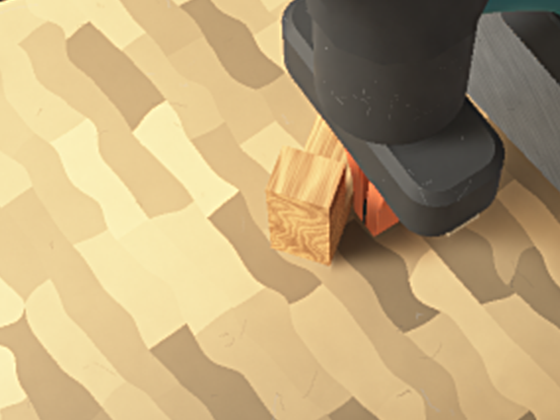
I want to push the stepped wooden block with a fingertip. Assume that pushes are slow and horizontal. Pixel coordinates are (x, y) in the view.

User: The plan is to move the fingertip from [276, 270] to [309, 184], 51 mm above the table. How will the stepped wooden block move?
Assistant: It slides along with almost no turn.
